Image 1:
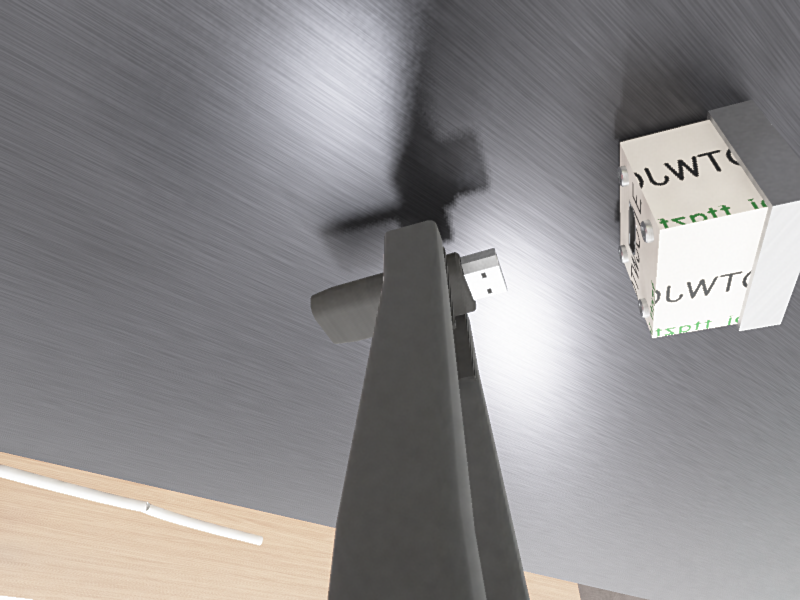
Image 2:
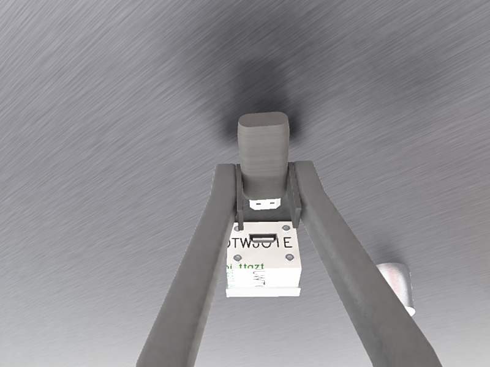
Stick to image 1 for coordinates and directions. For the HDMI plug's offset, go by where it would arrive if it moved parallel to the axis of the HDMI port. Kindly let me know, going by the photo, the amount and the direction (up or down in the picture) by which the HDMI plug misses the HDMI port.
Down, 3 mm
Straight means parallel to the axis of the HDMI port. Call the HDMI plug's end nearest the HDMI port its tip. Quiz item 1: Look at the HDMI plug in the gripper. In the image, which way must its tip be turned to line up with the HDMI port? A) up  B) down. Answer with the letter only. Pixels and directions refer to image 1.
B
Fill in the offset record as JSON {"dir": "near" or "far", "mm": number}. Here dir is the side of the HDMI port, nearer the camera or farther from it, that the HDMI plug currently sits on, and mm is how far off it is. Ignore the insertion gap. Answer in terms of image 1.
{"dir": "near", "mm": 3}
